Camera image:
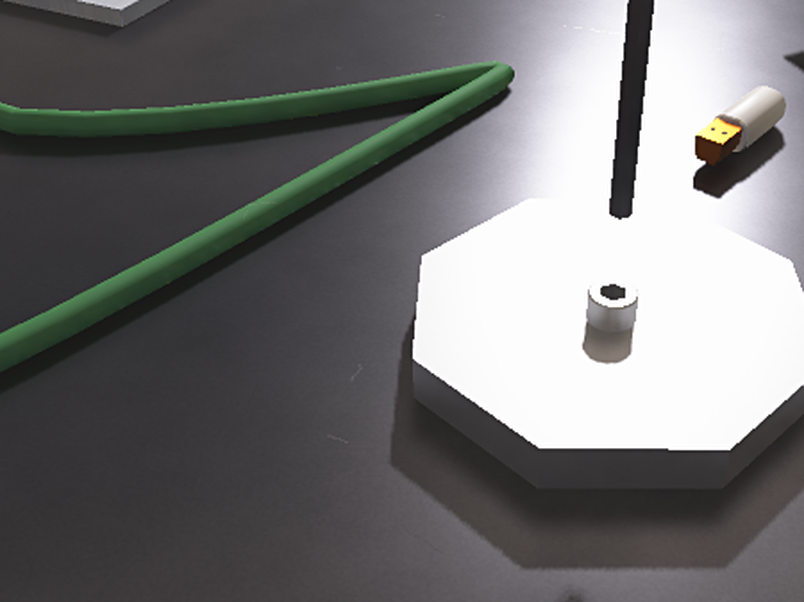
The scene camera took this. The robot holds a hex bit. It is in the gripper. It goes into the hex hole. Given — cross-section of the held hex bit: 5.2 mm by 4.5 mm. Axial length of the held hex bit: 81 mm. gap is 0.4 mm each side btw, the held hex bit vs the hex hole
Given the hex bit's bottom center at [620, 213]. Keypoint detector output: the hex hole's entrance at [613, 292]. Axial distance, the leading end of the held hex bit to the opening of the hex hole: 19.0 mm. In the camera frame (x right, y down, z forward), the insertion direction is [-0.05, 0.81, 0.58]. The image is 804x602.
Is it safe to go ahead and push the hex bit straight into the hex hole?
Yes. It's lined up and straight, so guide it straight in.
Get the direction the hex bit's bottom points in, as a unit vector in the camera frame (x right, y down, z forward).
[-0.05, 0.81, 0.58]
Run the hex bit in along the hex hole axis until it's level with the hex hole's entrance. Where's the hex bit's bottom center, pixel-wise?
[612, 292]
